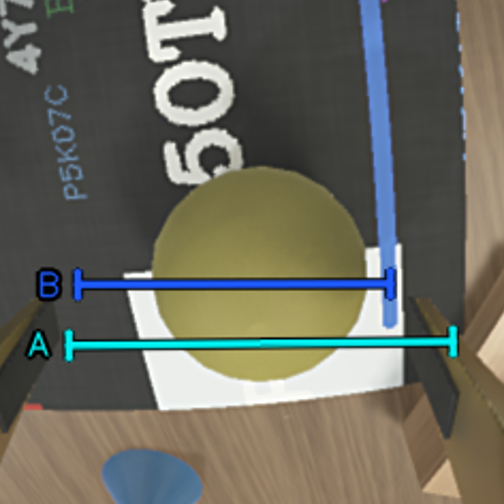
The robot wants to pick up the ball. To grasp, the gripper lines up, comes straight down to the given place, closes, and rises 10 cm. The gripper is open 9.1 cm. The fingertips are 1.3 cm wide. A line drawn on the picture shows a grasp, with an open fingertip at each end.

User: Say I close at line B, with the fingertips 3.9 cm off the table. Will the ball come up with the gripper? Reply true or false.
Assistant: true
